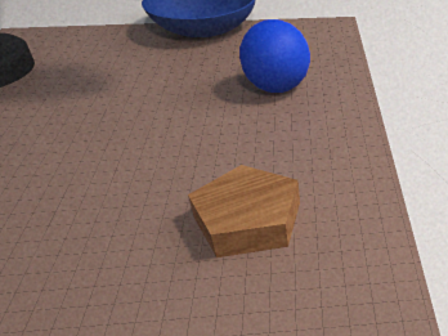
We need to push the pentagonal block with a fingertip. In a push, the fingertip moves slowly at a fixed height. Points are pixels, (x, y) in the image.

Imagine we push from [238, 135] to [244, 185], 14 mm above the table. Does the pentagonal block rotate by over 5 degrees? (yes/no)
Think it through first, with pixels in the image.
In the image, it goes mostly down.
The center of mass is at [247, 209]. Projected to the push's height, it's at [246, 204].
The push's line passes through the center of mass.
Pushing down, through the center of mass, slides it with almost no turn.
Answer: no
